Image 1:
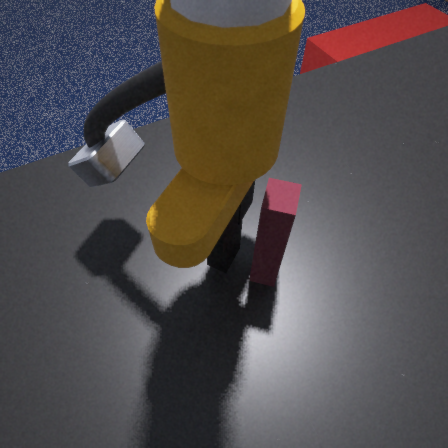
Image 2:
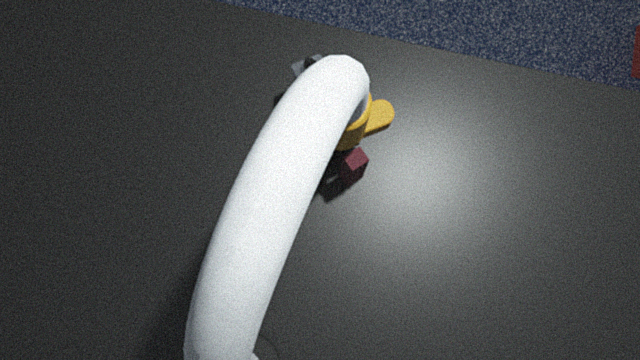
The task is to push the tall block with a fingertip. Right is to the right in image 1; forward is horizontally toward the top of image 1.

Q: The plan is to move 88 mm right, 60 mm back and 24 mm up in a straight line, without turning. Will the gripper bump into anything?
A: Yes.
